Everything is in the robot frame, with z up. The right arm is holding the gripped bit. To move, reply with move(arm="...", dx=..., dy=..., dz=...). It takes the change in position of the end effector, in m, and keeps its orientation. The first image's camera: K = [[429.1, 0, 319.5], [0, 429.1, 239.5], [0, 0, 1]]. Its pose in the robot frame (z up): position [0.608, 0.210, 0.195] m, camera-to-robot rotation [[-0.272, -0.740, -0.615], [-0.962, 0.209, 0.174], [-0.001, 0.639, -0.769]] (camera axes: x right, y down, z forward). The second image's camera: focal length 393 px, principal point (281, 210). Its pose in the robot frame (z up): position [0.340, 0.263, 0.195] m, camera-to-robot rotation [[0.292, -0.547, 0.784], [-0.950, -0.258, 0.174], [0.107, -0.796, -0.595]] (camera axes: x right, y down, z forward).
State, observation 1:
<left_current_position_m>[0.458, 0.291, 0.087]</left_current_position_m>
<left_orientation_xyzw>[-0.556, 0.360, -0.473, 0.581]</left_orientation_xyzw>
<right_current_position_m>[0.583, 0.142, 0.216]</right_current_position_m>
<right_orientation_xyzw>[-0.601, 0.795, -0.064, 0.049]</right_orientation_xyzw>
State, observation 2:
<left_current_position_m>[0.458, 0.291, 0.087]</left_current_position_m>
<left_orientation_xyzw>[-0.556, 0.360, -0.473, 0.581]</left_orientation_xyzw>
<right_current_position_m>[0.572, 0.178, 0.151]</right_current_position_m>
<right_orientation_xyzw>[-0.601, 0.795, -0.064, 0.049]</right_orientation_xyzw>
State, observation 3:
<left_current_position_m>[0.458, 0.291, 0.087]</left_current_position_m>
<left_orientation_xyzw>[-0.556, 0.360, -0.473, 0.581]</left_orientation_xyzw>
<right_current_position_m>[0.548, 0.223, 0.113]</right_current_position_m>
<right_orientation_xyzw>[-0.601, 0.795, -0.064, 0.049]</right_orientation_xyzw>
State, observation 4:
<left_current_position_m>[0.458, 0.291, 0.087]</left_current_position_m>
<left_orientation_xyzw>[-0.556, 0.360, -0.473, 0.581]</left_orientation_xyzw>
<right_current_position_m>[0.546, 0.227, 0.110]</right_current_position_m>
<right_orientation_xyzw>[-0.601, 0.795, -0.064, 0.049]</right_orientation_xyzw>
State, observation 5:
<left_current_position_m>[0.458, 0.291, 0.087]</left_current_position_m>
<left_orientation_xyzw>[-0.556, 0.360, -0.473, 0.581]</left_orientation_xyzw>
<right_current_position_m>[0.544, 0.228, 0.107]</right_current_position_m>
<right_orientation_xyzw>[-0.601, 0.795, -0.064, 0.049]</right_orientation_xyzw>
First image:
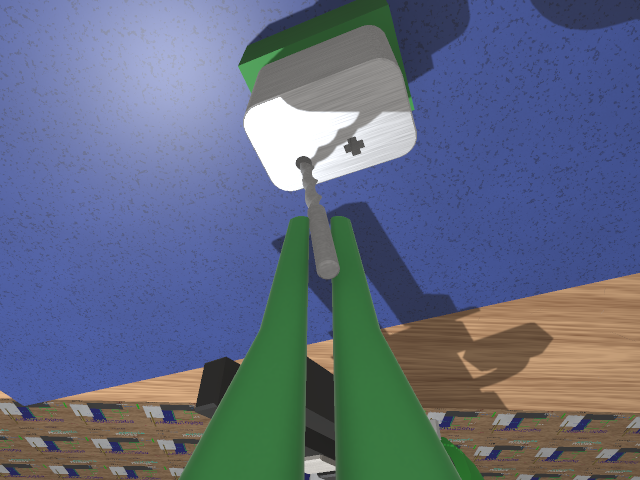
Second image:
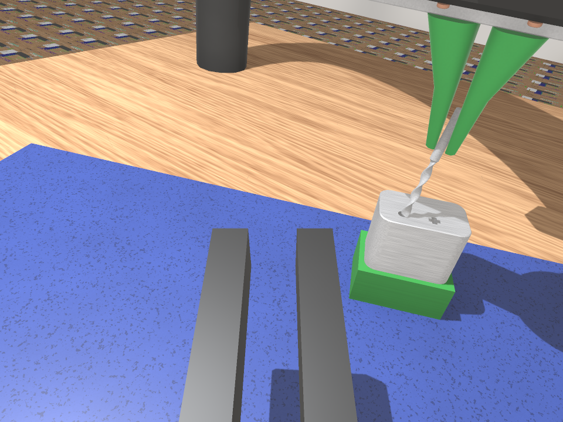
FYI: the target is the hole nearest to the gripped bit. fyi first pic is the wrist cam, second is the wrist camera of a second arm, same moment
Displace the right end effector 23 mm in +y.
move(arm="right", dx=0.000, dy=0.023, dz=0.000)
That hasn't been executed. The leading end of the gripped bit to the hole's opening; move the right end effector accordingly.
move(arm="right", dx=0.001, dy=0.001, dz=0.000)
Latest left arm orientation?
[-0.556, 0.360, -0.473, 0.581]
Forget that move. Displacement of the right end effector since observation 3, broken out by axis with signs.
[-0.004, 0.005, -0.006]
